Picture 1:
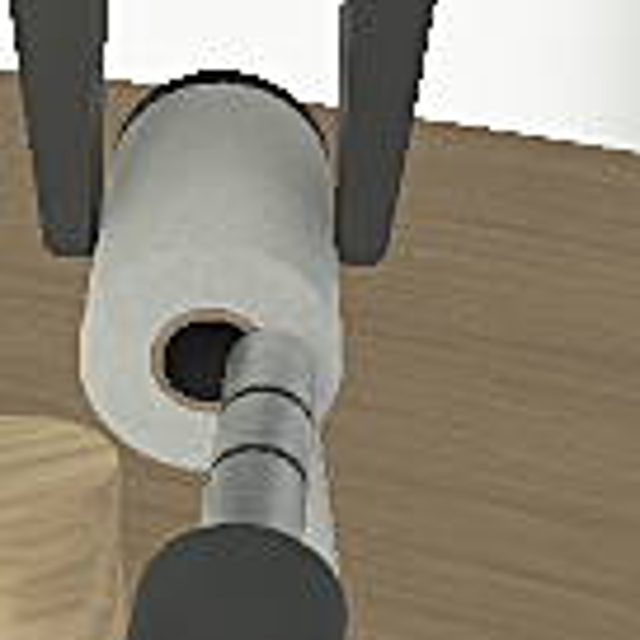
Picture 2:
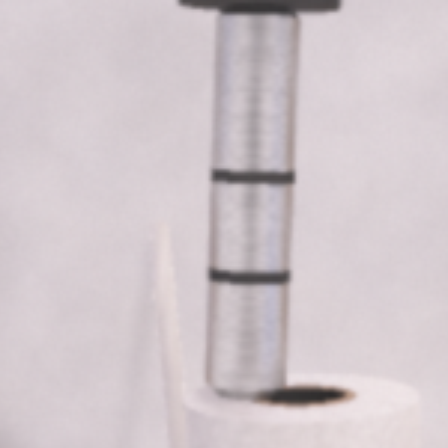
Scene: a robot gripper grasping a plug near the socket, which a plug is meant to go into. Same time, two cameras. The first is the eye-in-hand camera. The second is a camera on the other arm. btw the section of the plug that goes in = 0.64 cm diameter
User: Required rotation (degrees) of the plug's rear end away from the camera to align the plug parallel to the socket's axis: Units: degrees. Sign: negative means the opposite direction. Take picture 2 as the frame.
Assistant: 1.1
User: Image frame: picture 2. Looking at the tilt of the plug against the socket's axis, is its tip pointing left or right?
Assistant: Left
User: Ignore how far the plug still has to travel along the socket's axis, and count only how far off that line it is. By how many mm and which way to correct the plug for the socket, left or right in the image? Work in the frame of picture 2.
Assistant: 4.4 mm right
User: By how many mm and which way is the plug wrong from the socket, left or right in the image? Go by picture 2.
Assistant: 4.4 mm left
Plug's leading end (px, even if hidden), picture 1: (273, 363)
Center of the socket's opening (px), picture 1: (210, 361)
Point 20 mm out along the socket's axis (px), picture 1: (201, 520)
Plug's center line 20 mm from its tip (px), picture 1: (253, 516)
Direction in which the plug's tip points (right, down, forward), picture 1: [0.12, -0.65, 0.75]
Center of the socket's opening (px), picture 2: (302, 395)
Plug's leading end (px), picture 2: (245, 393)
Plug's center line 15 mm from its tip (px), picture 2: (251, 201)
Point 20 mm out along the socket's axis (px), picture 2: (296, 138)
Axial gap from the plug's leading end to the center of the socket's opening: 0.3 mm
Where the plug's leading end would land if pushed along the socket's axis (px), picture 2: (245, 397)
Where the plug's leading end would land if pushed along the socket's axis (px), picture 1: (273, 361)
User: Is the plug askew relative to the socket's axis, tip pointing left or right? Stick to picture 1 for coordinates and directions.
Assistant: Right
